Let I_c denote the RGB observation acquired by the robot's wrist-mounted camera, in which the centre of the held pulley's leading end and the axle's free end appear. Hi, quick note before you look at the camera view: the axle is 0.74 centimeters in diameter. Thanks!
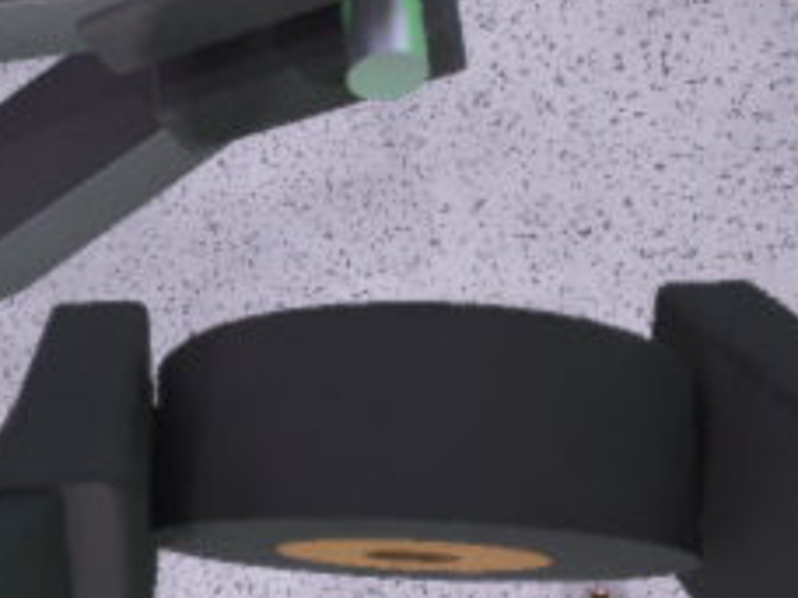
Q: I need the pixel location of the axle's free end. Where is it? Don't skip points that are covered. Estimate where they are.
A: (388, 76)
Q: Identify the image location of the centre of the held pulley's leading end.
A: (414, 380)
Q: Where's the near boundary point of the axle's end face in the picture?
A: (385, 51)
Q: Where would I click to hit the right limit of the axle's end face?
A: (429, 70)
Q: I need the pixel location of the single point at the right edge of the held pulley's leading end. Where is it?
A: (686, 382)
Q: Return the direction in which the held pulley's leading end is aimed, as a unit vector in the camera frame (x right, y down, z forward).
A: [0.06, -0.96, 0.27]
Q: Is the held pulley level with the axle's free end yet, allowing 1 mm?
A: No
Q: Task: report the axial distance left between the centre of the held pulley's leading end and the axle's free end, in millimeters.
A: 28.7
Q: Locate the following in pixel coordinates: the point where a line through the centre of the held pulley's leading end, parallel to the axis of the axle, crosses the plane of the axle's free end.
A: (384, 93)
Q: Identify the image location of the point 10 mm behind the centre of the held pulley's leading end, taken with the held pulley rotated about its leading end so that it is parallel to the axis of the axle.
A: (426, 496)
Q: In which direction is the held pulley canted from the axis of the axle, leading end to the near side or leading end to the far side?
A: Near side
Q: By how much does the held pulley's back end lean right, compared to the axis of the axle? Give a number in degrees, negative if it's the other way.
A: -7
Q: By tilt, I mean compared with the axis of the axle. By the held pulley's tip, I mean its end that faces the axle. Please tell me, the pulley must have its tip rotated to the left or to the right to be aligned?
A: To the left.
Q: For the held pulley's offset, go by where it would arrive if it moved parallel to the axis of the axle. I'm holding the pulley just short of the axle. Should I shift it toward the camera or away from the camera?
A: I should shift it toward the camera.
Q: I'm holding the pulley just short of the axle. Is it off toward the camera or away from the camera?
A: It's off away from the camera.
